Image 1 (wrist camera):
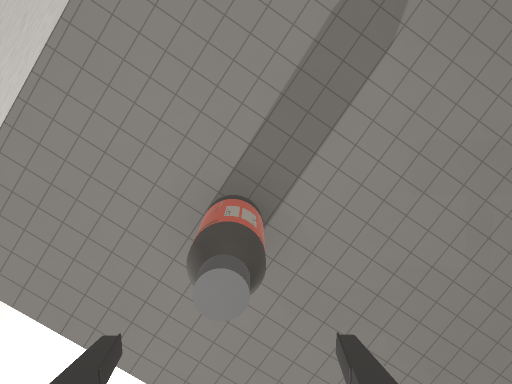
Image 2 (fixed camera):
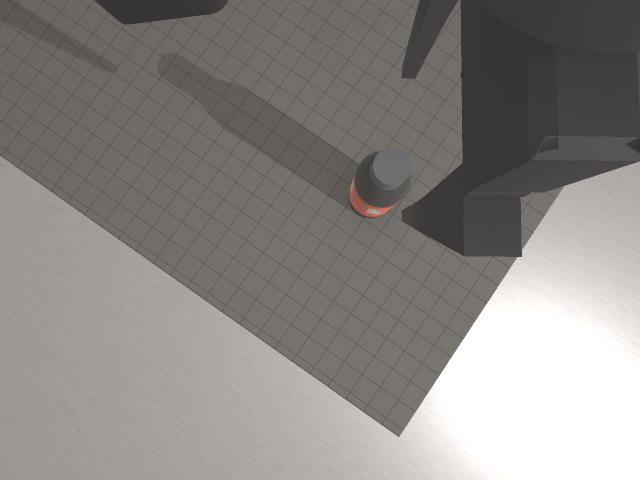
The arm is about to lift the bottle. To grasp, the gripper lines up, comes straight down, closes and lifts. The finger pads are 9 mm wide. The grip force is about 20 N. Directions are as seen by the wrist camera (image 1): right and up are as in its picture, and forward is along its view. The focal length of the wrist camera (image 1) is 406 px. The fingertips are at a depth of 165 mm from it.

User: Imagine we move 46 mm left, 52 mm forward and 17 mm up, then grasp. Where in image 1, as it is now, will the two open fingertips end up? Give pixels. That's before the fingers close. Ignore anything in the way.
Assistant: [69, 275] and [231, 274]

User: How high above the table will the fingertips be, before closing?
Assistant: 106 mm

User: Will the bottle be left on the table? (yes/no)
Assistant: yes

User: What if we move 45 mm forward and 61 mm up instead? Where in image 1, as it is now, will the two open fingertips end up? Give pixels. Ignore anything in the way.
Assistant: [150, 193] and [318, 193]

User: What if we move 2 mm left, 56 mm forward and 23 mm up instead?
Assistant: [152, 262] and [312, 262]

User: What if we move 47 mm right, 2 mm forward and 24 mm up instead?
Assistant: [238, 282] and [449, 281]

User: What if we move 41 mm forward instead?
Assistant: [148, 313] and [320, 312]
